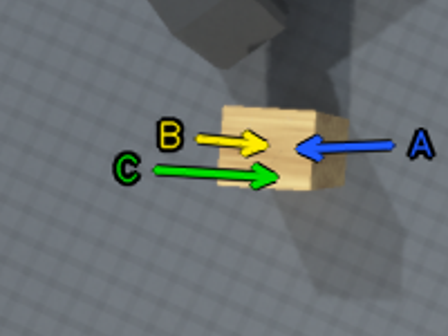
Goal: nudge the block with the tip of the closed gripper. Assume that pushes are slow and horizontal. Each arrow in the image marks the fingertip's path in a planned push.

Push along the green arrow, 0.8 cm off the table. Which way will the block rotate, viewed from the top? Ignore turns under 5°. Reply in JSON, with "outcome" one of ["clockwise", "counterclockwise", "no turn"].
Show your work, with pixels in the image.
The push goes from (157, 170) to (273, 177).
In the image, it goes mostly right.
The center of mass is at (289, 149). Projected to the push's height, it's at (301, 149).
The push's line passes below the center of mass.
Pushing right, below the center of mass, turns it counterclockwise.
Answer: {"outcome": "counterclockwise"}
